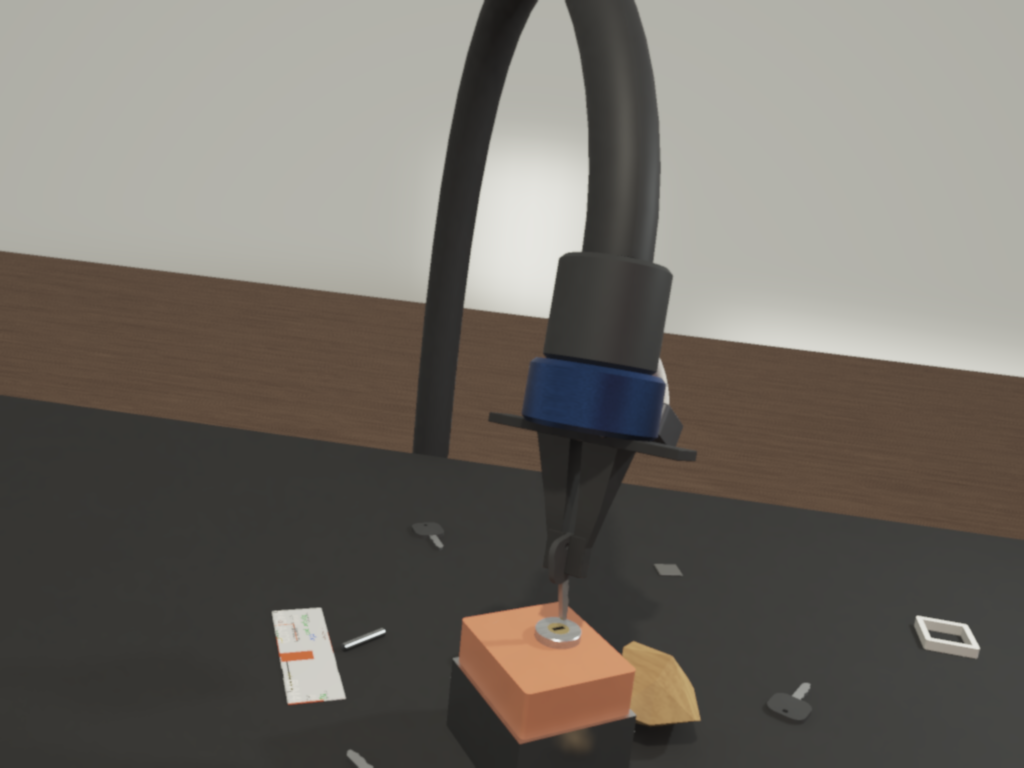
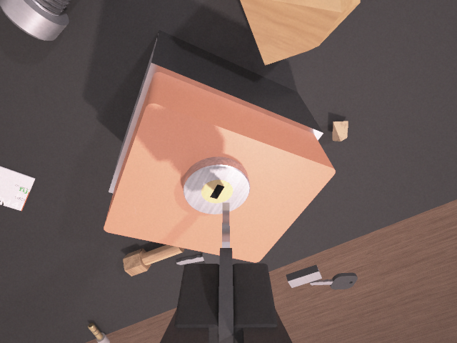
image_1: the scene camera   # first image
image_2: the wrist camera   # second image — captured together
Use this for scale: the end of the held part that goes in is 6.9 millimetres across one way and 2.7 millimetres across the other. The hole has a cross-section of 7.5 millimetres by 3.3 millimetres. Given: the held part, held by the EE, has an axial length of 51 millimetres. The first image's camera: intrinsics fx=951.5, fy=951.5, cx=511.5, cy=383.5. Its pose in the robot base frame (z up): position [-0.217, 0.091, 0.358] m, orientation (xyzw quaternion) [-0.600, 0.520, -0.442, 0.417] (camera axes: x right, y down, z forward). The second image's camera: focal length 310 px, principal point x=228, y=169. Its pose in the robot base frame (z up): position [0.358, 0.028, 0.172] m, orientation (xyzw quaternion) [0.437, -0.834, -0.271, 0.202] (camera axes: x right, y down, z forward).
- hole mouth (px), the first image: x=558, y=628
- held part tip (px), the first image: x=563, y=619
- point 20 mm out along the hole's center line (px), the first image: x=562, y=597
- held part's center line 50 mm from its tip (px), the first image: x=564, y=539
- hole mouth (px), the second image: x=217, y=191
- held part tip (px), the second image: x=225, y=204
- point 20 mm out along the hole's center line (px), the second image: x=221, y=230
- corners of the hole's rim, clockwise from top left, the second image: x=217, y=184, x=224, y=186, x=217, y=199, x=209, y=197
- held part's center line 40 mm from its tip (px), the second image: x=226, y=306
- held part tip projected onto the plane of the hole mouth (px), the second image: x=224, y=191
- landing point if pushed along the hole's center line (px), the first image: x=562, y=630
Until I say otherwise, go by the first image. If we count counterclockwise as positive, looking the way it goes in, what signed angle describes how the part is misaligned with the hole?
25.7°
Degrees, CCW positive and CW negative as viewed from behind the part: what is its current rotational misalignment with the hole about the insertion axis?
25.7°
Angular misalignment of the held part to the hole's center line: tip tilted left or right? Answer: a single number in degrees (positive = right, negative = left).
6.0
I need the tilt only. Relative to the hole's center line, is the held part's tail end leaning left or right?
left
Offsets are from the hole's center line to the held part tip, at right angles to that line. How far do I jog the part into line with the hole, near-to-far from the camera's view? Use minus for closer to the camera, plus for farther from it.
+1.7 mm
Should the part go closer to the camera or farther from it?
Farther
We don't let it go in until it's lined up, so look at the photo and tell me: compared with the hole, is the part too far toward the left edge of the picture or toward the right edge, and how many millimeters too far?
Toward the right edge, 2.3 mm
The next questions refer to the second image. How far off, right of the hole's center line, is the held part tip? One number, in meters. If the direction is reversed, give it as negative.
0.0029
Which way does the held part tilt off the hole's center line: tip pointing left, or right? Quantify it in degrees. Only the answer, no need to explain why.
right, 5.6°
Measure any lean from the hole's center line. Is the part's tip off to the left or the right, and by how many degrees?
The right, 5.6°
